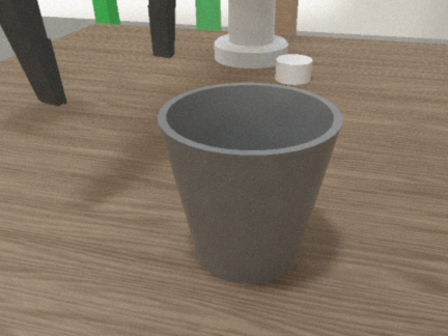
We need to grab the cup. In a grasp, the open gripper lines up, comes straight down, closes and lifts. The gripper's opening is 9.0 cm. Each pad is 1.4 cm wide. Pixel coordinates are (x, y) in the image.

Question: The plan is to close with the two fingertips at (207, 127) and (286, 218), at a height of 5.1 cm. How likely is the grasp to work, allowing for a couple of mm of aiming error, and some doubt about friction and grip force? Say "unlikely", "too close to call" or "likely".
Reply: likely
